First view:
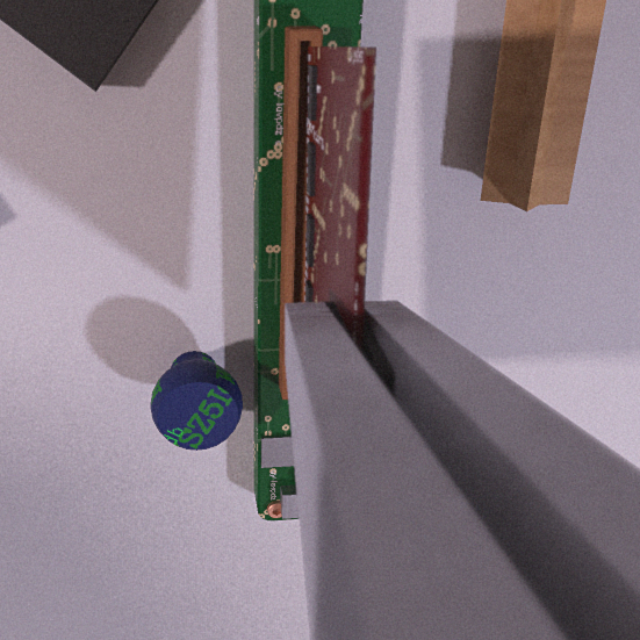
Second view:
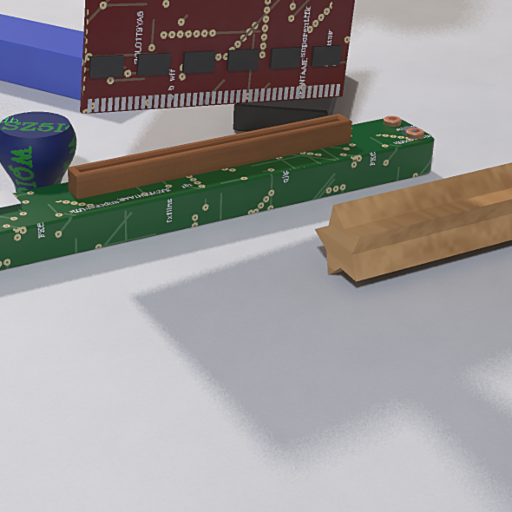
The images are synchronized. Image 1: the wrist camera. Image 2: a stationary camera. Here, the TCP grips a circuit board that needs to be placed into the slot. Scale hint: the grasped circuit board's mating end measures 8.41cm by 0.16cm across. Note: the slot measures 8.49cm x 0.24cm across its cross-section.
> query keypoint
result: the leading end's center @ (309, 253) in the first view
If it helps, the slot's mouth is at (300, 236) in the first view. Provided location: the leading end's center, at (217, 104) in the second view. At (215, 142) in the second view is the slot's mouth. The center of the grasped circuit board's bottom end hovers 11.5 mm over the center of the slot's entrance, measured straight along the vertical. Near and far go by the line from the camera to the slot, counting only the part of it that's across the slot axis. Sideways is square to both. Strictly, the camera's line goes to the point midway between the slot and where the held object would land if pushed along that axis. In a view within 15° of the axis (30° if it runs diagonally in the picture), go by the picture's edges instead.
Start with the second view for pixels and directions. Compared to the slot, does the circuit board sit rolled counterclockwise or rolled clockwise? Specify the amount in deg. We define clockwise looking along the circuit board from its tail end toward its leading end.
0°
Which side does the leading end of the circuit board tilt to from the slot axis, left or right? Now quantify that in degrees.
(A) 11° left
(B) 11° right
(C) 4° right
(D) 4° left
D
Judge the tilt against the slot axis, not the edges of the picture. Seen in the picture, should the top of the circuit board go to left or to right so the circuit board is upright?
left
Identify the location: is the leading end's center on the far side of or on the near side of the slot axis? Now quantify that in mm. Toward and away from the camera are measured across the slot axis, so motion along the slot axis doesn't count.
0.2 mm to the far side
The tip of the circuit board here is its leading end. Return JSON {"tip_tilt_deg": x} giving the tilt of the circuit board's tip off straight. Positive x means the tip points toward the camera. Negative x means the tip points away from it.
{"tip_tilt_deg": 6}
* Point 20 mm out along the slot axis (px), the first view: (316, 269)
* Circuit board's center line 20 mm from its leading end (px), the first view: (320, 279)
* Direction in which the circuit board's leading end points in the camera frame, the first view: [-0.02, -0.37, 0.93]
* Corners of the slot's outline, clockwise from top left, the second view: (81, 167), (334, 117), (338, 119), (85, 170)
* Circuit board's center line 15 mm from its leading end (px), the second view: (222, 51)
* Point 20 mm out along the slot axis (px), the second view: (217, 75)
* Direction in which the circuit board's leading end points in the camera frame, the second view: [-0.06, 0.93, 0.37]
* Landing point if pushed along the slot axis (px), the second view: (216, 142)
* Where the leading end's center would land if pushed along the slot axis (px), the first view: (300, 235)
